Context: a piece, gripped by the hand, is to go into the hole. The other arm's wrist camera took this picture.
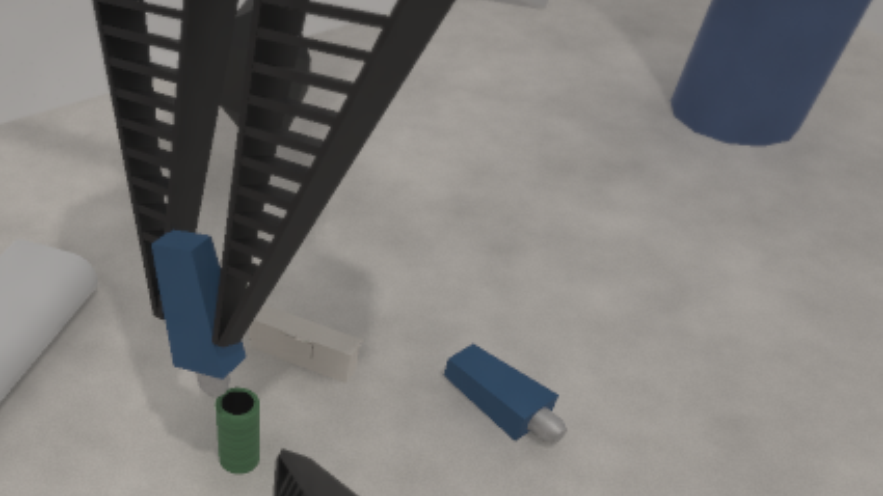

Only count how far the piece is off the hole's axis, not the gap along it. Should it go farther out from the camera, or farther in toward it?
Farther out from the camera, 6.9 mm.

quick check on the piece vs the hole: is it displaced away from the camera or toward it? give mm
toward the camera, 6.9 mm

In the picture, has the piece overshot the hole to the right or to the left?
It has overshot to the left.

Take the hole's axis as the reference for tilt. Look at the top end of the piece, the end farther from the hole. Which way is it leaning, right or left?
Left

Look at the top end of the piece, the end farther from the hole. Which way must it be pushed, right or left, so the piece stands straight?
Right

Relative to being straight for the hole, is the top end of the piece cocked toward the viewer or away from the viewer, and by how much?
Away from the viewer, 11°

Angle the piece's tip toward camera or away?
away

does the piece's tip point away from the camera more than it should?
no
